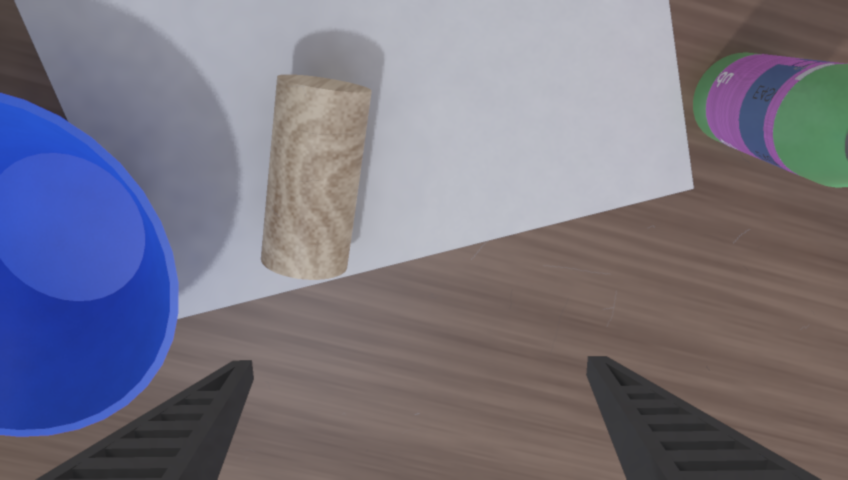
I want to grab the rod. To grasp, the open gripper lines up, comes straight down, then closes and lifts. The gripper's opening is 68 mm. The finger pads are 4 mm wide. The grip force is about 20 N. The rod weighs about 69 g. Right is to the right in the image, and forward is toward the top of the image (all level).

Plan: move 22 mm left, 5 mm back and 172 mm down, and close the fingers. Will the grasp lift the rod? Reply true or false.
false
